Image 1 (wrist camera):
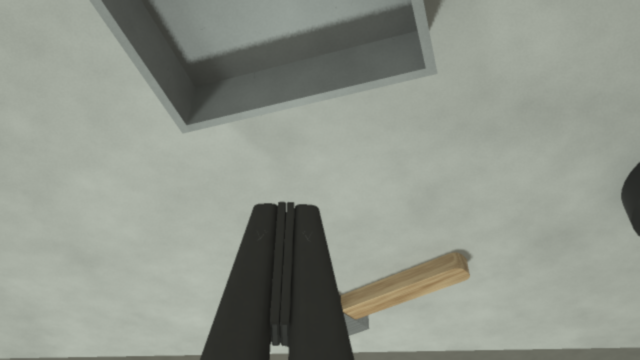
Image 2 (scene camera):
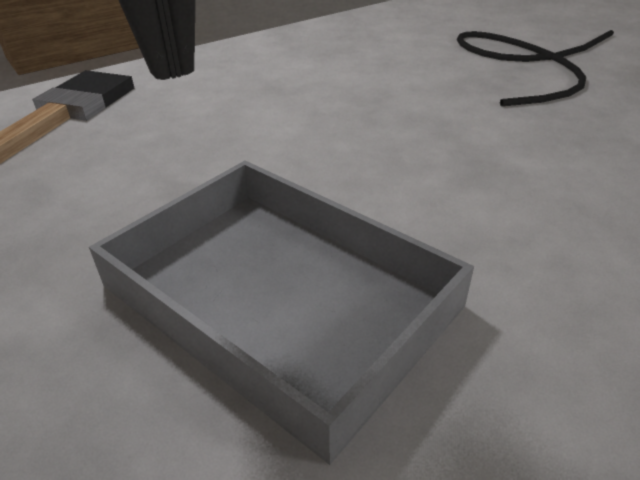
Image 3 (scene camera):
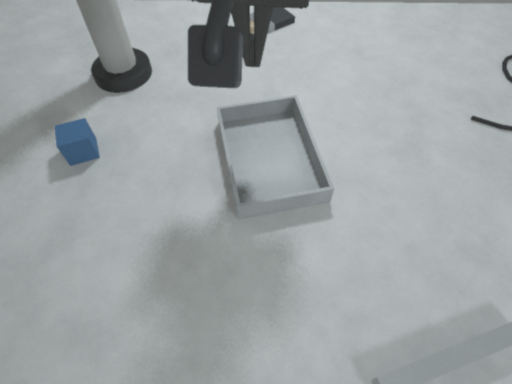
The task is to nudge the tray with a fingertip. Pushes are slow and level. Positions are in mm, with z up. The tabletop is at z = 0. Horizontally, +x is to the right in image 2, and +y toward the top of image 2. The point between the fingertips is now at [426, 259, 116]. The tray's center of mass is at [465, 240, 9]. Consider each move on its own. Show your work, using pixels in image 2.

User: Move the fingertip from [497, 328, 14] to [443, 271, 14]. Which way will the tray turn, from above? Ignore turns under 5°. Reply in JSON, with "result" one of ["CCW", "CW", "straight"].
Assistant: Center of mass: [278, 284]
Path: [334, 184] to [241, 240]
Looking along the push, its line passes 38 mm right of the center of mass.
Pushing on the right turns it counterclockwise.
Answer: {"result": "CCW"}

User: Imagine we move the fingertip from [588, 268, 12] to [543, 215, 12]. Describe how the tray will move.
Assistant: Center of mass: [278, 284]
Path: [498, 243] to [434, 314]
Looking along the push, its line passes 76 mm left of the center of mass.
Pushing on the left turns it clockwise.
Answer: It slides, and turns clockwise by about 15° (seen from above).

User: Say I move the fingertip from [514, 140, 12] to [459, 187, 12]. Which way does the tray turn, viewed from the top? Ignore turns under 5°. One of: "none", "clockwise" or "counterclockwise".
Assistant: Center of mass: [278, 284]
Path: [392, 462] to [256, 363]
Looking along the push, its line passes 45 mm left of the center of mass.
Pushing on the left turns it clockwise.
Answer: clockwise

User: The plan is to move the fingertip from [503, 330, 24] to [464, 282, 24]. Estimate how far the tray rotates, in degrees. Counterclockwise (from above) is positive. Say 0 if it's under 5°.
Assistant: Center of mass: [278, 284]
Path: [344, 169] to [278, 214]
Looking along the push, its line passes 28 mm right of the center of mass.
Pushing on the right turns it counterclockwise.
Answer: 12

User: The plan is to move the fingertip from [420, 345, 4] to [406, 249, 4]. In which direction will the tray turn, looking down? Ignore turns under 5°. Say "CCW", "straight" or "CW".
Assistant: Center of mass: [278, 284]
Path: [222, 183] to [171, 279]
Looking along the push, its line passes 60 mm right of the center of mass.
Pushing on the right turns it counterclockwise.
Answer: CCW
